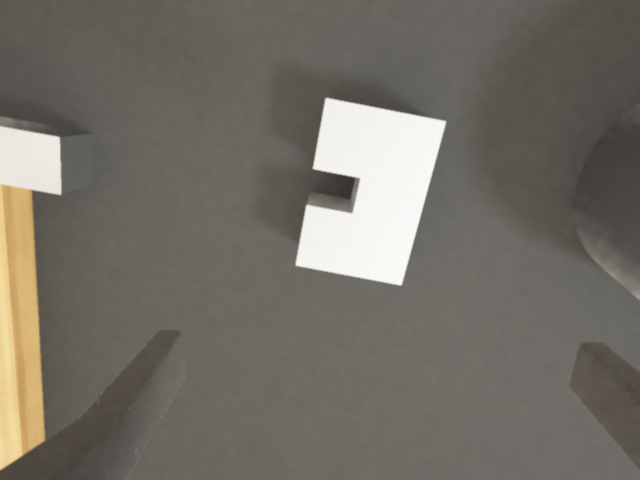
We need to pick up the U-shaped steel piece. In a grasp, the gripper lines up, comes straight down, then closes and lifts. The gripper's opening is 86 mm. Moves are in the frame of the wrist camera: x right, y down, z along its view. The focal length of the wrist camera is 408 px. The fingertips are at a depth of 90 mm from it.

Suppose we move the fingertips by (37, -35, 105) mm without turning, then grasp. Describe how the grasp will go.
A finger hits the U-shaped steel piece on the way in.

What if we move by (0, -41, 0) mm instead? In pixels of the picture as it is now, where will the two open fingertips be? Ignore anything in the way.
(184, 170) and (574, 176)
